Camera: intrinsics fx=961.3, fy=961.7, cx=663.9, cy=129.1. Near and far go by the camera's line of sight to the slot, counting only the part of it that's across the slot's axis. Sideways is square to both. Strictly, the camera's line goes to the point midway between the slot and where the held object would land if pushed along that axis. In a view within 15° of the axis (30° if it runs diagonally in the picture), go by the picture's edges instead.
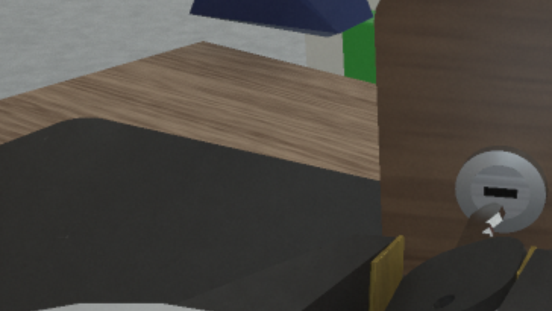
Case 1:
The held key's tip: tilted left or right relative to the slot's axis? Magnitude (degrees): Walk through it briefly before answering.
Tip at (491, 207)
30 mm back along its center line: (458, 282)
If it were straight, that would be at (458, 282)
The difference has a component of 0.0 px left
At about 5.64 px/mm, that's 0.0 / 5.64 = 0.0 mm
Its rear end leans asin(0.0 / 30) = 0° that way
Answer: 0°
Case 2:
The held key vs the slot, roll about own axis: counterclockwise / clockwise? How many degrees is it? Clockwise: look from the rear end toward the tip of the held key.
Counterclockwise, 23°
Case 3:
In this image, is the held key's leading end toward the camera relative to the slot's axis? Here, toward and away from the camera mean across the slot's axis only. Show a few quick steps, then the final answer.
Tip at (491, 207), slot at (500, 192)
Gap along the axis ≈ 10.1 mm
Pushed straight in, it lands at (500, 186)
Its miss has a component of 5.5 px toward the camera
Scale that way ≈ 4.09 px/mm
Offset = 5.5 / 4.09 = 1.3 mm
Answer: Yes
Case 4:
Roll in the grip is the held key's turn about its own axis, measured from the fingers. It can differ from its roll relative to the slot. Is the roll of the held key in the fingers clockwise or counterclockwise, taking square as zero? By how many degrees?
Counterclockwise, 23°
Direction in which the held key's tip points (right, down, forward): [0.03, -0.37, 0.93]
